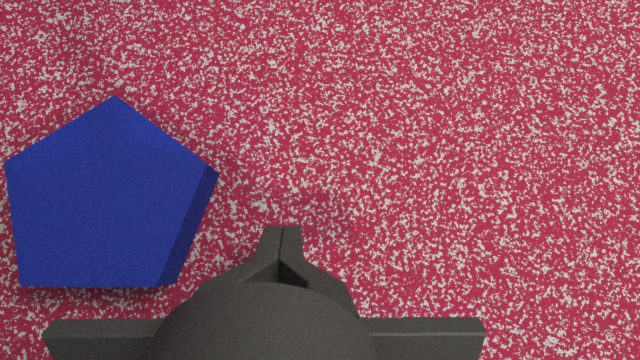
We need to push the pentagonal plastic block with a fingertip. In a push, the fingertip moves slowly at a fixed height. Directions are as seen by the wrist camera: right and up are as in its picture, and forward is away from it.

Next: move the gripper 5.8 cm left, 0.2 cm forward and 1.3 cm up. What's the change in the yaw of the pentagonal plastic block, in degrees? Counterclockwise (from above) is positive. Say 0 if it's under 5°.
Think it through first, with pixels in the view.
The push goes from (283, 239) to (142, 206).
In the view, it goes mostly left.
The center of mass is at (114, 199). Projected to the push's height, it's at (107, 196).
The push's line passes through the center of mass.
Pushing left, through the center of mass, slides it with almost no turn.
Answer: 0

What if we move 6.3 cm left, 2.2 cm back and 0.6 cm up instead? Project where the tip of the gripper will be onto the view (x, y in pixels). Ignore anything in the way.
(90, 234)

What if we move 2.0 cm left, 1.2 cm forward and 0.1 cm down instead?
(240, 238)
